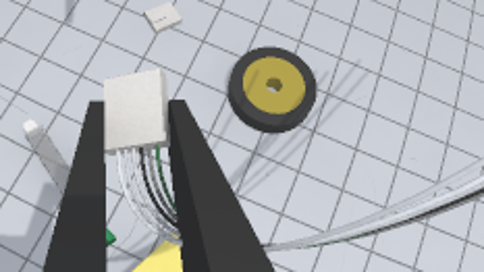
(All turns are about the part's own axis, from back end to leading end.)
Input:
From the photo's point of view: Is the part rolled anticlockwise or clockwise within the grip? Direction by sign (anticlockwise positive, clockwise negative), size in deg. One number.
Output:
+25
